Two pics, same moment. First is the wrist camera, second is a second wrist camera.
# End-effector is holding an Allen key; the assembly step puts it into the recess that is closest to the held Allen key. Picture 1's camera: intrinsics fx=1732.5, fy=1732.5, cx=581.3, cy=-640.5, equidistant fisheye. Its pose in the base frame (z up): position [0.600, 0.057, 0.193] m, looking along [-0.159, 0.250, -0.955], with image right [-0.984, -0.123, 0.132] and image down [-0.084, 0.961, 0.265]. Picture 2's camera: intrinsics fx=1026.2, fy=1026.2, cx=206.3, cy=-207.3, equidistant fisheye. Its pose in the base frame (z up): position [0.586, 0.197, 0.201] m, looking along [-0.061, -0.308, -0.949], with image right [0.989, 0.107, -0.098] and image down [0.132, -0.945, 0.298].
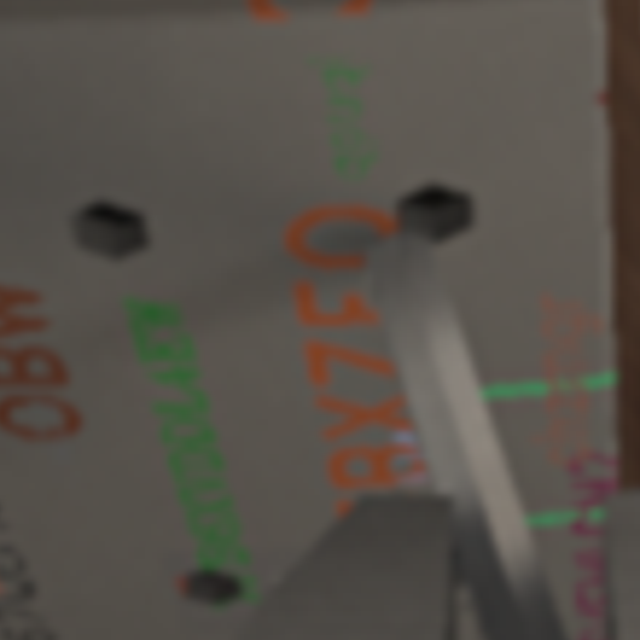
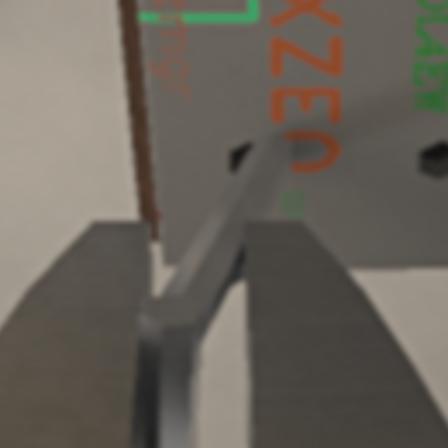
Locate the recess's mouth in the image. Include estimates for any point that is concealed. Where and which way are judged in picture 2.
(251,161)

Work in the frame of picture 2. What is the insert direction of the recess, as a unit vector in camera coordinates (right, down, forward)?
[0.10, -0.30, 0.95]

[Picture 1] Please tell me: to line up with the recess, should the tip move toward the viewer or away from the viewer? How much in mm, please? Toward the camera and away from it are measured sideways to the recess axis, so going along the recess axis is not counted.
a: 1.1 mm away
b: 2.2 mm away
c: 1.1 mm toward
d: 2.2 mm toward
d

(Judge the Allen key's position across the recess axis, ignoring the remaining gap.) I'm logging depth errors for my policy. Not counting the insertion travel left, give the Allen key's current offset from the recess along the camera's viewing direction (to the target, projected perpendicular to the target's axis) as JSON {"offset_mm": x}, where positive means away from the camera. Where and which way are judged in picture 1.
{"offset_mm": 2.2}

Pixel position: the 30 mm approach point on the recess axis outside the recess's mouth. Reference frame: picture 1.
(479,623)

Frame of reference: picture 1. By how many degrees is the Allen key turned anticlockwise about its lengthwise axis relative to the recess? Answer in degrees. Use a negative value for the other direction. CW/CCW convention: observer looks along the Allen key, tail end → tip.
-2

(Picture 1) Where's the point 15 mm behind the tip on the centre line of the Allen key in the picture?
(461,458)

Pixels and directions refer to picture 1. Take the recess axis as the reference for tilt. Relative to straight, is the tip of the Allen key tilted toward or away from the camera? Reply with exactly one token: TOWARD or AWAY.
TOWARD

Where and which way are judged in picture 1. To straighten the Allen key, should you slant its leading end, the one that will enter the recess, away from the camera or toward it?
away

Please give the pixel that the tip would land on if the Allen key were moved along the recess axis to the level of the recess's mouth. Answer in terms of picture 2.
(275,146)

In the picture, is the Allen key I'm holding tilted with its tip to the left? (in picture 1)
Yes

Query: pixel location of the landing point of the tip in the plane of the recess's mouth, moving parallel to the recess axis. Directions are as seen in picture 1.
(394,241)

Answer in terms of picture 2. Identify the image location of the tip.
(275,150)

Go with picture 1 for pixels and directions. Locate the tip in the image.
(395,249)

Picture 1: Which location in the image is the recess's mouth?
(434,214)

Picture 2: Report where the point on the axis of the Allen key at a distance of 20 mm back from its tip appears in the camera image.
(224,243)

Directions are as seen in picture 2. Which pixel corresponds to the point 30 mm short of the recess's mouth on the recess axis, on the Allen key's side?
(227,380)

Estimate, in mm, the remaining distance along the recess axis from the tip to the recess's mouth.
0.7 mm
